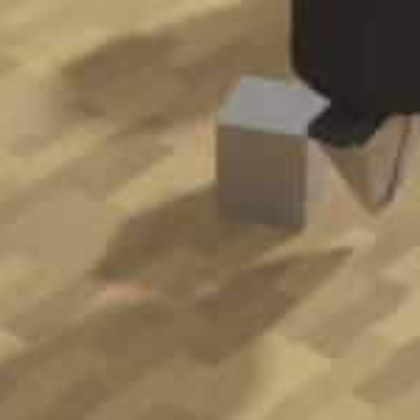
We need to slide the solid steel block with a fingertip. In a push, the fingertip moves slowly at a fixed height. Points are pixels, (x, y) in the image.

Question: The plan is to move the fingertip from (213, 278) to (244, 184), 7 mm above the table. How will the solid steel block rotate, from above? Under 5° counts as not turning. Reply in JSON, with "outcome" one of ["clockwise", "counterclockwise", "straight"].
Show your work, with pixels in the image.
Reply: In the image, it goes mostly up.
The center of mass is at (272, 153). Projected to the push's height, it's at (272, 184).
The push's line passes left of the center of mass.
Pushing up, left of the center of mass, turns it clockwise.
Answer: {"outcome": "clockwise"}
